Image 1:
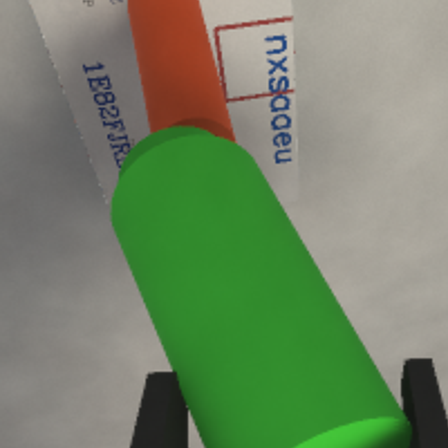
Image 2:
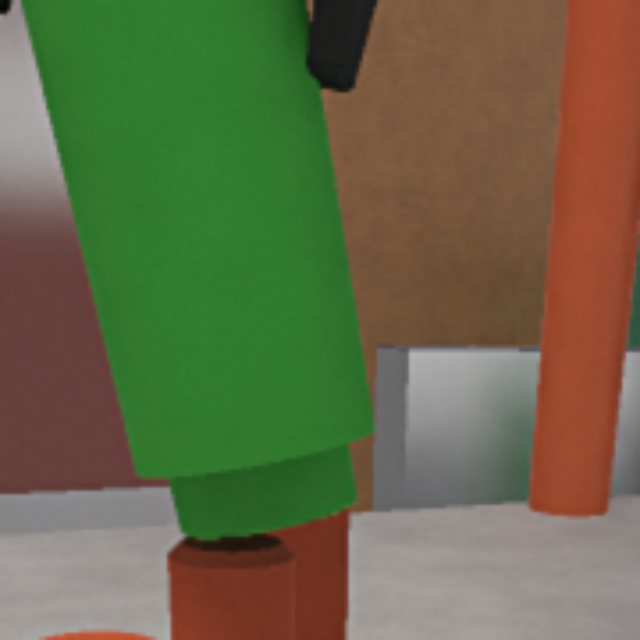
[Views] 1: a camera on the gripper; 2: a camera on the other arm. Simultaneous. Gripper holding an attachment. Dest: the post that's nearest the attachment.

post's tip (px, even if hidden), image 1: (198, 159)
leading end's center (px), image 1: (176, 178)
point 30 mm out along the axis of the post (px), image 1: (220, 259)
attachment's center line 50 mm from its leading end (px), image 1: (259, 343)
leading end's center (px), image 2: (269, 514)
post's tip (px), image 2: (231, 541)
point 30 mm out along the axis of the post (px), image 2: (227, 325)
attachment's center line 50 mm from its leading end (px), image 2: (192, 133)
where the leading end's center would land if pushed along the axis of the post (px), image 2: (269, 542)
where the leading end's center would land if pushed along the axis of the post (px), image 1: (174, 165)

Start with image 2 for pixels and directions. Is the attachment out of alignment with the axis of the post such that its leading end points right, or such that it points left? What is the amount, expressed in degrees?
right, 11°

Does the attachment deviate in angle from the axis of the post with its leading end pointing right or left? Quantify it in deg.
right, 11°

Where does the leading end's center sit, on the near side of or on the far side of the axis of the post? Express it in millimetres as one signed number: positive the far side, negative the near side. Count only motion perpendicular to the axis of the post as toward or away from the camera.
-1

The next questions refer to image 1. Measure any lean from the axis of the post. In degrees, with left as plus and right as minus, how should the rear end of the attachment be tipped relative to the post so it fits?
+11°
